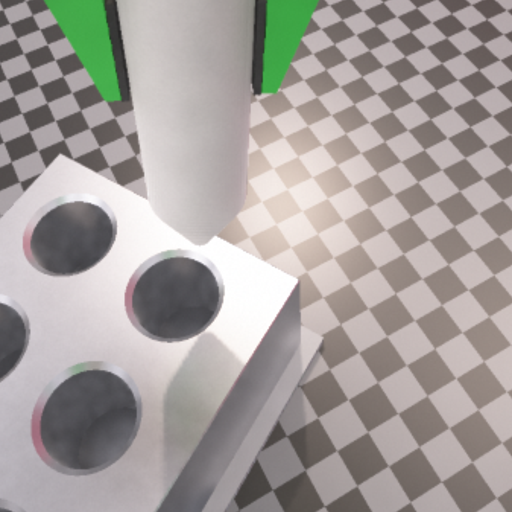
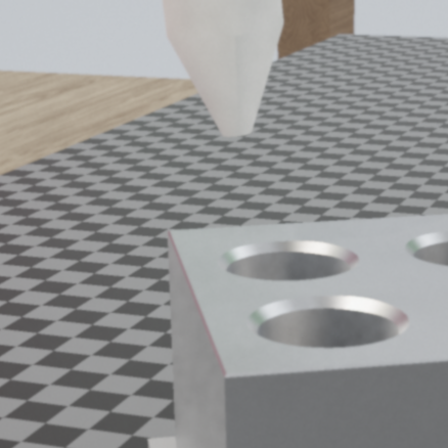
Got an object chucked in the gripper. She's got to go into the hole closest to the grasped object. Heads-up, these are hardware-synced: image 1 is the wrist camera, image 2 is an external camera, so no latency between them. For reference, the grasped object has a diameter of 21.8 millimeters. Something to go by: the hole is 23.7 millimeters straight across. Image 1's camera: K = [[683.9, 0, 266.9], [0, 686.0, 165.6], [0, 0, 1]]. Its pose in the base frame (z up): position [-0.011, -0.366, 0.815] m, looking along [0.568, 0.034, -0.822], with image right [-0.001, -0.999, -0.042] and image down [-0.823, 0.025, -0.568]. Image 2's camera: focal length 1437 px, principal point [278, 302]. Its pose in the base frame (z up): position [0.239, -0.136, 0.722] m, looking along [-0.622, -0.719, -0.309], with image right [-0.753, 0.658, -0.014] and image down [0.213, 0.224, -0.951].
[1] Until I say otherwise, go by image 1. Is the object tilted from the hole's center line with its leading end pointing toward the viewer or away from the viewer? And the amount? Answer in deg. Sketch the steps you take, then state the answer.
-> Leading end at [200, 236]
50 mm back along its center line: [192, 95]
If it were straight, that would be at [166, 104]
The difference has a component of 2.2 px away from the viewer
At about 4.15 px/mm, that's 2.2 / 4.15 = 0.5 mm
Its upper end leans asin(0.5 / 50) = 1° that way, so its leading end points toward the viewer
Final answer: toward, 1°
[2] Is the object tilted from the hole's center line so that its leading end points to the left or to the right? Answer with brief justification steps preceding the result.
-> Leading end at [200, 236]
50 mm back along its center line: [192, 95]
If it were straight, that would be at [166, 104]
The difference has a component of 27.0 px to the right
At about 5.46 px/mm, that's 27.0 / 5.46 = 4.9 mm
Its upper end leans asin(4.9 / 50) = 6° that way, so its leading end points to the left
Final answer: left
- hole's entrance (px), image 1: [174, 293]
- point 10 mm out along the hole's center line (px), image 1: [168, 277]
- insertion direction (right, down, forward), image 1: [0.04, 0.57, 0.82]
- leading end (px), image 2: [237, 134]
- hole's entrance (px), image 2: [288, 260]
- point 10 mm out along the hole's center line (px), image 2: [287, 209]
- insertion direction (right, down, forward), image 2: [0.01, 0.95, 0.31]
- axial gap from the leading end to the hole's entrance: 23.6 mm
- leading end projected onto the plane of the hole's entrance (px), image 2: [239, 254]
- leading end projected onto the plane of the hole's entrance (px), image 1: [210, 278]
